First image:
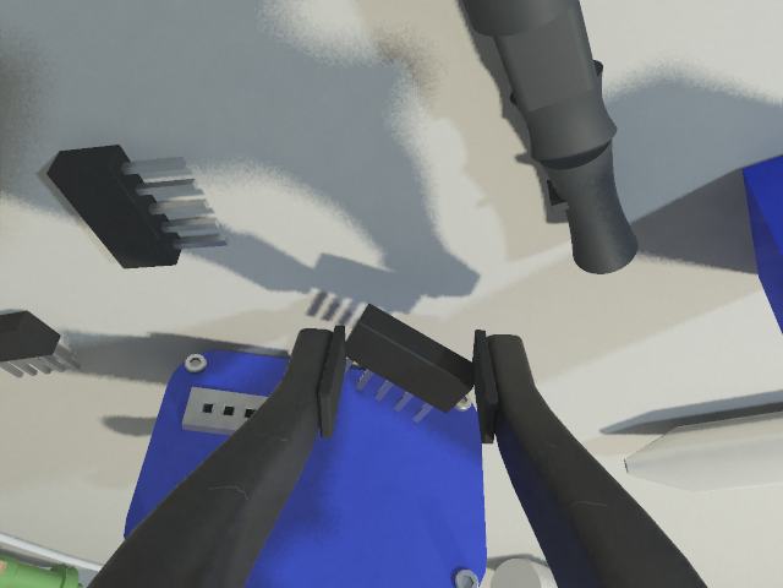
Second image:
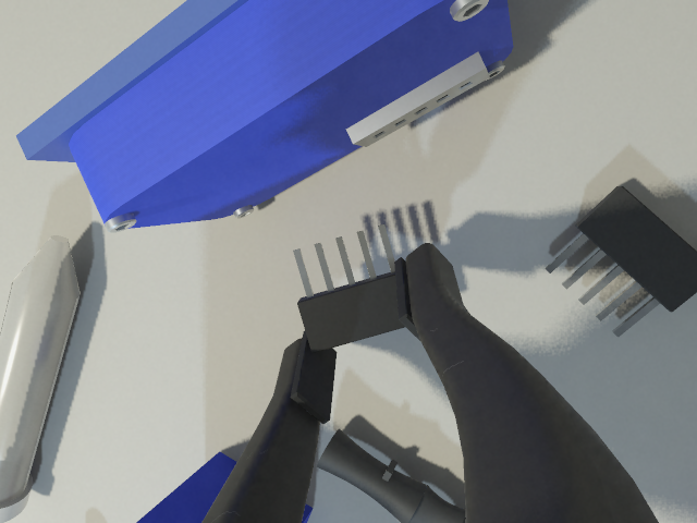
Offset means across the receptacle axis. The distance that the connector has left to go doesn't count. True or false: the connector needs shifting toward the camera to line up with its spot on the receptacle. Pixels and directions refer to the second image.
True
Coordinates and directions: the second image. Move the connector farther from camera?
No
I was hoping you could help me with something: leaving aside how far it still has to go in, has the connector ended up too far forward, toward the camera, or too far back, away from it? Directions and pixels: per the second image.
back
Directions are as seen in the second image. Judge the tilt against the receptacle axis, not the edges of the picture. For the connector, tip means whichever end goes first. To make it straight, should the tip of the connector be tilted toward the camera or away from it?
The tip should be tilted 5° away from the camera.
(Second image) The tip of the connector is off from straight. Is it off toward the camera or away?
toward
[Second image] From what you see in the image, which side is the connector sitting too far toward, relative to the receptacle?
The left
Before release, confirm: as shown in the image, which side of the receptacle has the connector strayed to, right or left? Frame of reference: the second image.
Left
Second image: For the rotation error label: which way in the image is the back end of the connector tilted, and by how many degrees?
Left, 10°
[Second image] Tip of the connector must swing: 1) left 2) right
1
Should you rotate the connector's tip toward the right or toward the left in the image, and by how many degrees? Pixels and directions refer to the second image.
Toward the left, 10°
